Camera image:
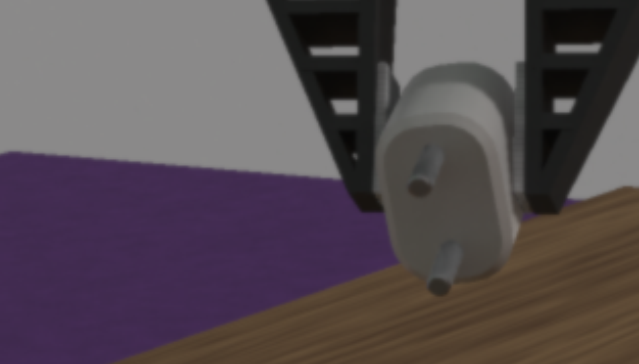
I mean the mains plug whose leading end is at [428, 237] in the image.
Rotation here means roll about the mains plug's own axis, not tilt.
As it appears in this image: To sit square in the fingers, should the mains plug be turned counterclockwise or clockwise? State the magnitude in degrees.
clockwise, 6 degrees
